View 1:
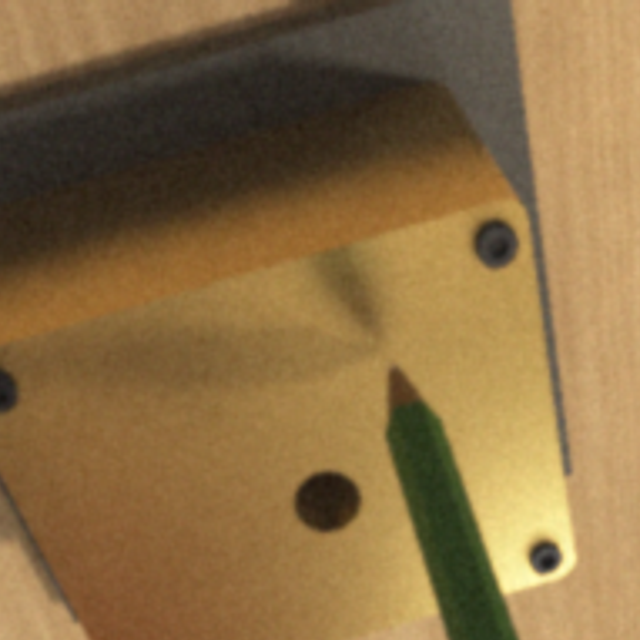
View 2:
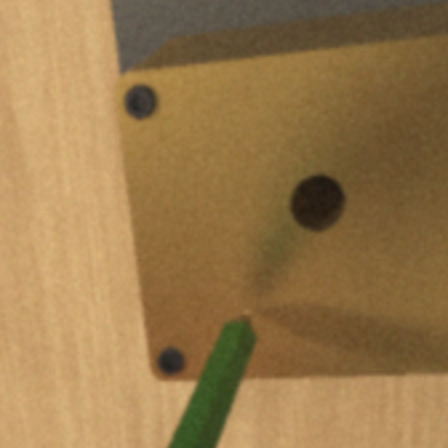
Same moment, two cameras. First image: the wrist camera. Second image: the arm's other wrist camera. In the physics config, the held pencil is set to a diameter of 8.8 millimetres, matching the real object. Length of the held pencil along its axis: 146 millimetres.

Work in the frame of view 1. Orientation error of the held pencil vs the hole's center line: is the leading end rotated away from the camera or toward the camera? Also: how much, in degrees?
toward, 3°

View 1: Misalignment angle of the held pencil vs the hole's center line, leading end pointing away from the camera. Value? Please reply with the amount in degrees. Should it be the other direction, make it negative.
-3

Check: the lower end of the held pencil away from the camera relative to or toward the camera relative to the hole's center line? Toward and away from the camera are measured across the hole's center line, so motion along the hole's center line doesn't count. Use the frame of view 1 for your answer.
toward

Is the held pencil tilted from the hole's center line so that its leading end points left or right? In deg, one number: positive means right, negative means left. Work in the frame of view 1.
2

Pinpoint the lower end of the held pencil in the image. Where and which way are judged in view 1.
[390, 359]

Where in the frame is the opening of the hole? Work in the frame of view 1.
[327, 502]

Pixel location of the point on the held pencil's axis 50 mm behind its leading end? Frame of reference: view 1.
[458, 563]

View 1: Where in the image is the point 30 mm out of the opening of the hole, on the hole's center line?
[361, 609]

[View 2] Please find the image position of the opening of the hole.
[317, 203]

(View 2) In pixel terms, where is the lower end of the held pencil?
[248, 312]

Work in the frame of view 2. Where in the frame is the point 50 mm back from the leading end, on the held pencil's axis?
[212, 396]

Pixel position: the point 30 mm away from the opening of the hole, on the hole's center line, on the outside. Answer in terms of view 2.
[300, 249]

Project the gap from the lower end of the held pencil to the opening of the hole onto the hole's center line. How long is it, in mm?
2.2 mm

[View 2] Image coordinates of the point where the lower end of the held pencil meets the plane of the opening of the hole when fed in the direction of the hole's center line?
[249, 308]

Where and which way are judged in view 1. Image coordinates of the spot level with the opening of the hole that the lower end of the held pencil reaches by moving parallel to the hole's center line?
[387, 352]

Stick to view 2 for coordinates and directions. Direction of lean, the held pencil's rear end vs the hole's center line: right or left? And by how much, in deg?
right, 1°

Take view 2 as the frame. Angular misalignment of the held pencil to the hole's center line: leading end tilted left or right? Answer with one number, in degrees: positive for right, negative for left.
-1
